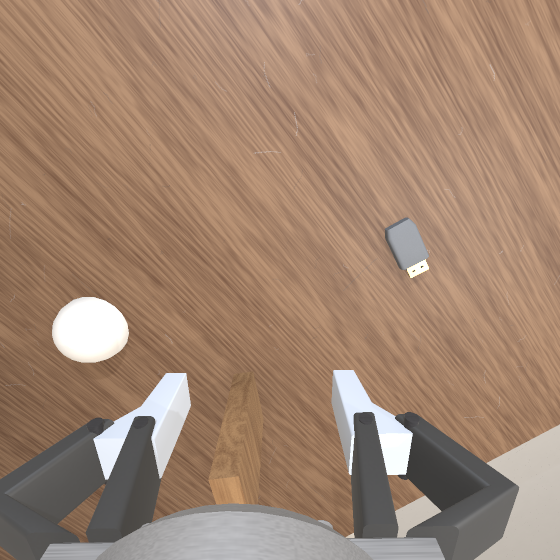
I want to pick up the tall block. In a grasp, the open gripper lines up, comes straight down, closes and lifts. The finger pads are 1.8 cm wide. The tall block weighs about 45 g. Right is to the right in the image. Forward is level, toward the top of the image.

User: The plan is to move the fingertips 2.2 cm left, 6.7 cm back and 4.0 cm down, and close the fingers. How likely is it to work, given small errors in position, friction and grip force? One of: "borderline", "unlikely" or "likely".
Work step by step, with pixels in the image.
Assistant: Open fingertips: (184, 433) and (281, 431)
Their height above the table: 5.8 cm
Way in: clear.
The fingers overlap it by 3.2 cm from their tips.
Width at the pads: 1.8 cm
Once gripped, the pads press on it about 5° from head-on.
Weight: about 45 g
Center of mass: (242, 441), 2.2 cm horizontally from the middle of where it's gripped
The pads can hold that.
Answer: likely

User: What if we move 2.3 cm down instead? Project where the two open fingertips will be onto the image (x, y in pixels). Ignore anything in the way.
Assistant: (202, 359) and (324, 357)

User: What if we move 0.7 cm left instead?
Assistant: (172, 390) and (316, 387)
